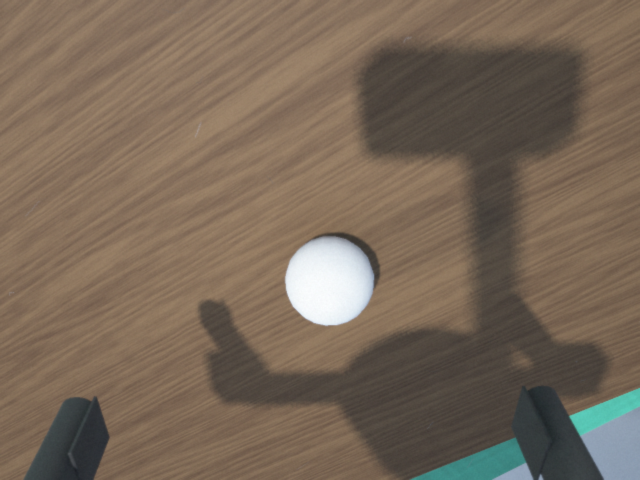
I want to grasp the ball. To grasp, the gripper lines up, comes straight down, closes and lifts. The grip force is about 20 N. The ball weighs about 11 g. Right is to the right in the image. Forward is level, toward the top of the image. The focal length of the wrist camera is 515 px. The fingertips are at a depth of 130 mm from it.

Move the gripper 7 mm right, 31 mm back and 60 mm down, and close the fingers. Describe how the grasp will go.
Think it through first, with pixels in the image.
Open fingertips: (191, 344) and (462, 338)
Their height above the table: 22 mm
Way in: clear.
Between the pads: nothing. They close 2 mm to the side of it.
Answer: The fingers miss it, and close on air.
